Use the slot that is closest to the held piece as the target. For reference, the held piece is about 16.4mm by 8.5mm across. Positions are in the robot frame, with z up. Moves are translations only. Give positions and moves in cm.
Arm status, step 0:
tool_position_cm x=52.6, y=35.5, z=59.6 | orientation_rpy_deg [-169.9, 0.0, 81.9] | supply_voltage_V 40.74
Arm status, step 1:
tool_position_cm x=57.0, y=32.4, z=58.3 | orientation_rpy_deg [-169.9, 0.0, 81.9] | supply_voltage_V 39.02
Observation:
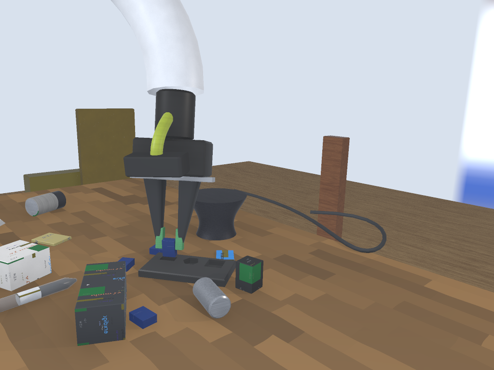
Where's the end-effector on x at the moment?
57.0
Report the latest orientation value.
[-169.9, 0.0, 81.9]
